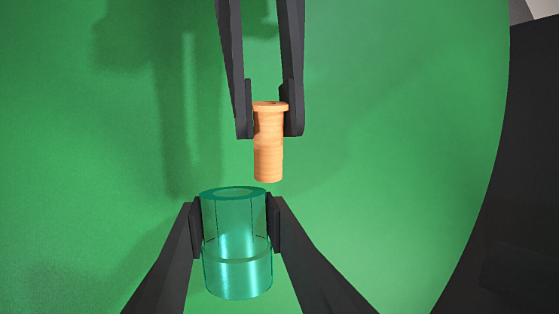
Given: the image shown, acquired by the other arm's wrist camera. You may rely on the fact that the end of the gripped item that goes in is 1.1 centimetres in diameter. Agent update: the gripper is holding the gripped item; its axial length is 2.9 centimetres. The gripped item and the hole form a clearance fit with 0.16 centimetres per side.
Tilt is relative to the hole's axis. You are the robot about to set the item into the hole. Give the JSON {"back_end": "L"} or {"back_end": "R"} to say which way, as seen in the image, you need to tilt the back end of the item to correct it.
{"back_end": "L"}
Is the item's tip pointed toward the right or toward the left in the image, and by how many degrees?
Toward the left, 2°
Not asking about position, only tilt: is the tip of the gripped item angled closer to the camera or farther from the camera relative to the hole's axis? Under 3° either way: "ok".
farther
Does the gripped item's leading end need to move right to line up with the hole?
no
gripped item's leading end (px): x=268, y=177
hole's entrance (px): x=232, y=192
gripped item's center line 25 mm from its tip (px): x=268, y=113
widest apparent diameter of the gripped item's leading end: 28 px
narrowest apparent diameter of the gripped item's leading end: 11 px
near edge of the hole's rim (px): x=231, y=196
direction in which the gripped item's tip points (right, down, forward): [0.02, 0.95, 0.32]
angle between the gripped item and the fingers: 15°
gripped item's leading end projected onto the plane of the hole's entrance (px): x=268, y=189
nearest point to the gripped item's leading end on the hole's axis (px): x=231, y=179
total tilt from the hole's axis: 15°
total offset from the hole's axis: 14.2 mm
